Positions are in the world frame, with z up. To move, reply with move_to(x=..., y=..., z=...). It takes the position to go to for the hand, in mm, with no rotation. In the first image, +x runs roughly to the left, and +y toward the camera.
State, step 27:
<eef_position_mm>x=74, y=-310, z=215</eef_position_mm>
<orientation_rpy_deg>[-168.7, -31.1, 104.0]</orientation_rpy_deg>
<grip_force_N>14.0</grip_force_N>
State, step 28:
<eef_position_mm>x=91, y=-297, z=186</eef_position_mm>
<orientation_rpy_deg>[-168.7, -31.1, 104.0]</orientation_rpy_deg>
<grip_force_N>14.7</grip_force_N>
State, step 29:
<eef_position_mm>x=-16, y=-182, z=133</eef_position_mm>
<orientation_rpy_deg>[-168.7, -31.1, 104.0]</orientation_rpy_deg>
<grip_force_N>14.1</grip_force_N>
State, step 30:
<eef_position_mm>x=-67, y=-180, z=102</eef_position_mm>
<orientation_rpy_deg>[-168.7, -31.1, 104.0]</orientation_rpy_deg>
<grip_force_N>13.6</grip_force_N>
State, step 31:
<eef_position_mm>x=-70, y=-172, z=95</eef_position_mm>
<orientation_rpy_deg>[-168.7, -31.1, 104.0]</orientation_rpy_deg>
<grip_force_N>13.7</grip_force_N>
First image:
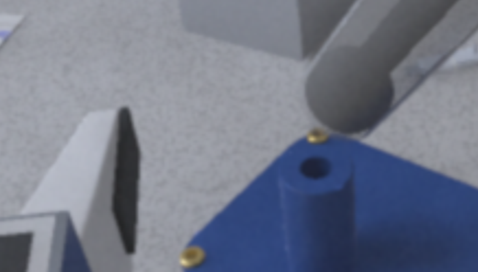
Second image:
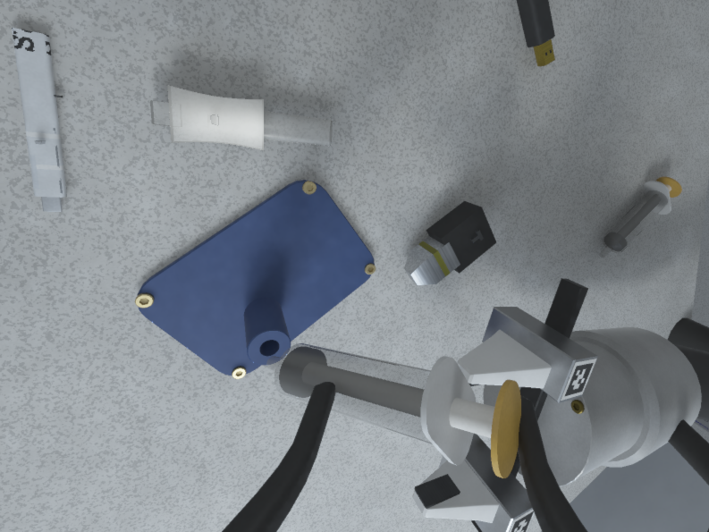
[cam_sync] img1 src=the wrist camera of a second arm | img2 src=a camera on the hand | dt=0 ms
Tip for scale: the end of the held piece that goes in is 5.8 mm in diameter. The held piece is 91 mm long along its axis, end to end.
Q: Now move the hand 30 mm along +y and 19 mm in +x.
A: move_to(x=-51, y=-142, z=95)

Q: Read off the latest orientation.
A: [-168.7, -31.1, 104.0]

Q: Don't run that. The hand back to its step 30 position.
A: move_to(x=-67, y=-180, z=102)

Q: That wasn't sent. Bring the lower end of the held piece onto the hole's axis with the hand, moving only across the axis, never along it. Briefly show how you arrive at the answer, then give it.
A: Now at x=-70, y=-172, z=95
Move by x=1, y=0, z=0
x: -70 + 1 = -69
y: -172 + 0 = -172
z: 95 + 0 = 95
So: move_to(x=-69, y=-172, z=95)
